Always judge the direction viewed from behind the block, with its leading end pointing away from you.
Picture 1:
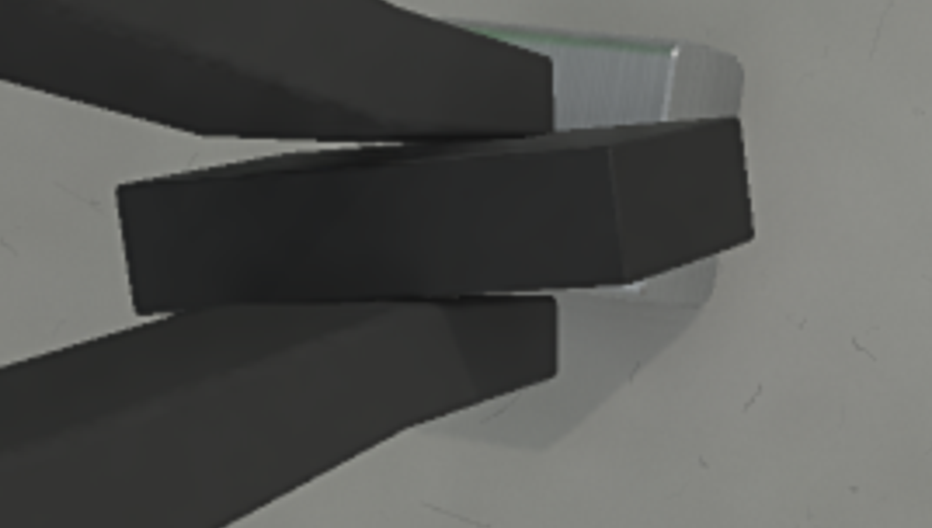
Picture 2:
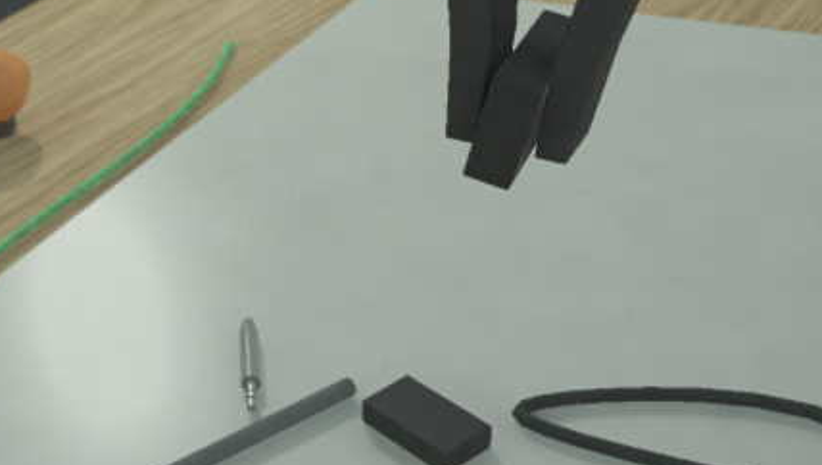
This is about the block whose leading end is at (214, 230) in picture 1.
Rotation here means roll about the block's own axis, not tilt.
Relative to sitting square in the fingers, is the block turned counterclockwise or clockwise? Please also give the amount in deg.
counterclockwise, 8°
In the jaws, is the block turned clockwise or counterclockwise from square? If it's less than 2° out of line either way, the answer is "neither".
counterclockwise
